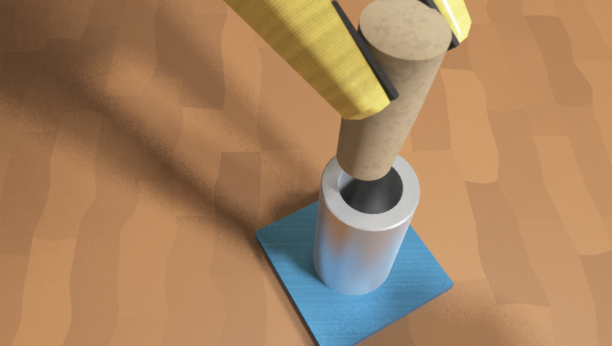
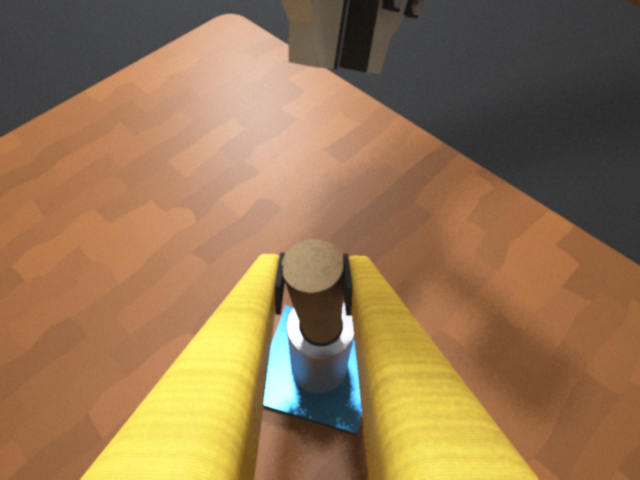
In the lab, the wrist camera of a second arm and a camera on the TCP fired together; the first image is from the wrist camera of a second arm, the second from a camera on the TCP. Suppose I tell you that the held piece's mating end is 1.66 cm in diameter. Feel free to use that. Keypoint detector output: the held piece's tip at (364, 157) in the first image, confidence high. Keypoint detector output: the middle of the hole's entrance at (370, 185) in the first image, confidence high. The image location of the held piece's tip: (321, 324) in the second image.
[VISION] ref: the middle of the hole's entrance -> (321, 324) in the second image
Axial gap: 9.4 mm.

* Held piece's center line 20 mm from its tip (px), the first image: (381, 103)
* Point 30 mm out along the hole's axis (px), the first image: (388, 114)
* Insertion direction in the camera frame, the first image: [-0.03, 0.53, 0.85]
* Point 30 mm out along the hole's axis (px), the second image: (322, 288)
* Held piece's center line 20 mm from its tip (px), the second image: (317, 298)
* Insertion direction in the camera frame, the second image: [-0.01, 0.53, 0.85]
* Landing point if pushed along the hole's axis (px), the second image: (320, 334)
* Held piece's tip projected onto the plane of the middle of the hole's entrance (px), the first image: (360, 176)

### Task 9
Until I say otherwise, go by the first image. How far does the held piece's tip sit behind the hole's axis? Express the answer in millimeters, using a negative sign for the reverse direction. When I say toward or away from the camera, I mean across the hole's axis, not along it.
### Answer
2

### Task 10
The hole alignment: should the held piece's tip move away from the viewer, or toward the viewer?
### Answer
Toward

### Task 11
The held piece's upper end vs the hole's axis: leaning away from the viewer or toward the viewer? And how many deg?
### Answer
4° away

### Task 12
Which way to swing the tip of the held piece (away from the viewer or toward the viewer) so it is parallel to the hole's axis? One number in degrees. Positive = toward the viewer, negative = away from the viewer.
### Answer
-4

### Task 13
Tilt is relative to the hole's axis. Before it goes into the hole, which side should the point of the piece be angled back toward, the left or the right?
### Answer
It should be angled back toward the right.

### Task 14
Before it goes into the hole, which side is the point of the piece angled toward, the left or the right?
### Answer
It's angled toward the left.
